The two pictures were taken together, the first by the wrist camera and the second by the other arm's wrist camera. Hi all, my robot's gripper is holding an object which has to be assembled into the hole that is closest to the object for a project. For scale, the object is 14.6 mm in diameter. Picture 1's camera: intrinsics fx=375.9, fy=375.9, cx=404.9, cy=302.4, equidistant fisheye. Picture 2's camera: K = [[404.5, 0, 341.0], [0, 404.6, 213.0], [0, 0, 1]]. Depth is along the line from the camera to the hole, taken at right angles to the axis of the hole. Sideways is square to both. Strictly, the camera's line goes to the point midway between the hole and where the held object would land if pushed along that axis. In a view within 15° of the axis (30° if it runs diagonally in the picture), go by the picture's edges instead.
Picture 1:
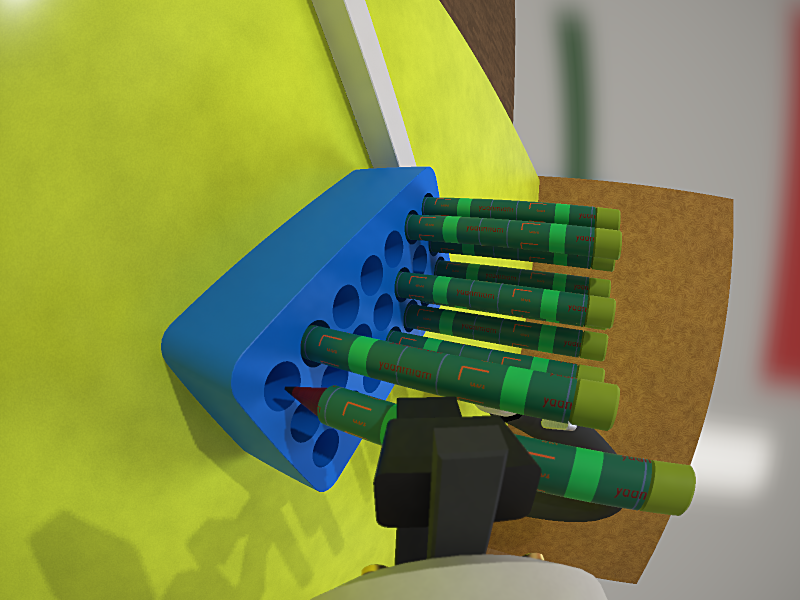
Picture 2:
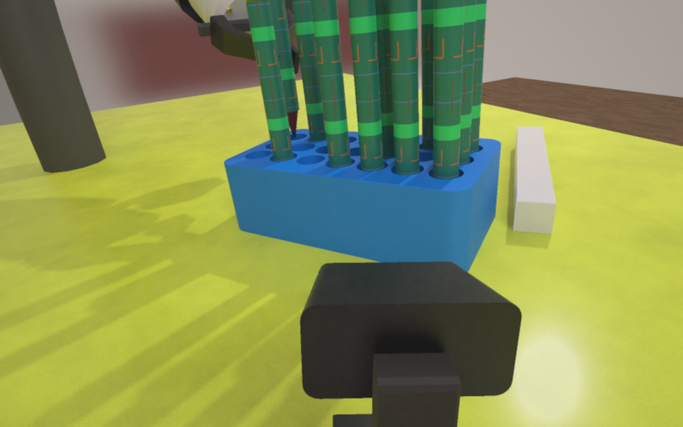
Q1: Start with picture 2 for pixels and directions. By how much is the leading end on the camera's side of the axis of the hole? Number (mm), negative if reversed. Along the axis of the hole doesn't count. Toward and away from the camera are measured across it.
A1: 1

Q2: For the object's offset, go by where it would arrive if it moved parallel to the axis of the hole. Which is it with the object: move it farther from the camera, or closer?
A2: Move it farther from the camera, 1 mm.
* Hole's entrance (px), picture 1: x=283, y=386
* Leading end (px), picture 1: x=285, y=388
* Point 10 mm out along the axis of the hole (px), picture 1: x=302, y=393
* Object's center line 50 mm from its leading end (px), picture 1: x=399, y=428
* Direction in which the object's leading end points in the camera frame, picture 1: [-0.88, -0.14, 0.45]
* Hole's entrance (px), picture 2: x=295, y=136
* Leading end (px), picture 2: x=294, y=137
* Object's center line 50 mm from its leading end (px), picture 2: x=285, y=74
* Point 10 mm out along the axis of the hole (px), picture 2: x=293, y=125
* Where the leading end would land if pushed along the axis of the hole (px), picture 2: x=294, y=137
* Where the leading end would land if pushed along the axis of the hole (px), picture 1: x=285, y=388
